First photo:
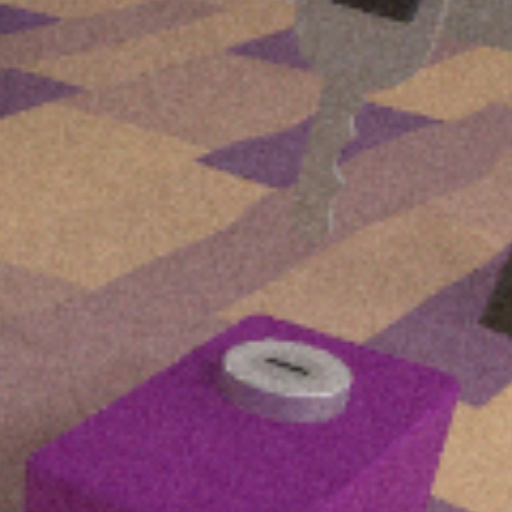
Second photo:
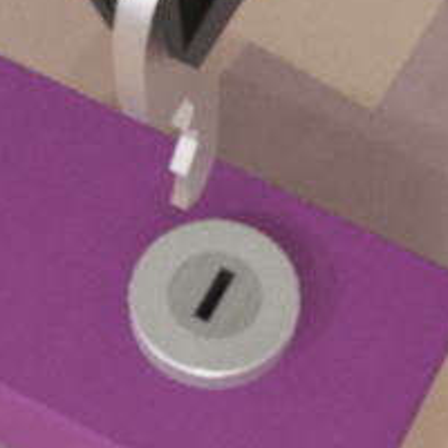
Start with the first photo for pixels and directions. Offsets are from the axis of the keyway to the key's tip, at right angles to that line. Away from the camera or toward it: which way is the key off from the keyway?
toward
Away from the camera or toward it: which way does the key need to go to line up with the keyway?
away
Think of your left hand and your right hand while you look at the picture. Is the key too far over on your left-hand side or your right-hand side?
It's too far over on the left-hand side.
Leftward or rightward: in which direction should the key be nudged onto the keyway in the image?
Rightward
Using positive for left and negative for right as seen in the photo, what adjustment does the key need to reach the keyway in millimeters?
-1 mm
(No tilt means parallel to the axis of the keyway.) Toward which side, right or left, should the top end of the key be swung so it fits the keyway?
left
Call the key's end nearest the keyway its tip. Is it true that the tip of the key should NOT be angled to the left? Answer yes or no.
yes
